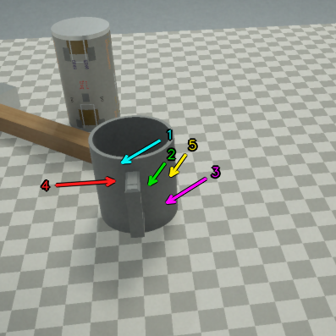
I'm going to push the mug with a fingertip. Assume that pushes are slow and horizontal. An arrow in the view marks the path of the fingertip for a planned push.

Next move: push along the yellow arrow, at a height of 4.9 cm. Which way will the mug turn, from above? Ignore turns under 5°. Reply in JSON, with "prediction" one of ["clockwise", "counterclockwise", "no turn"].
{"prediction": "clockwise"}
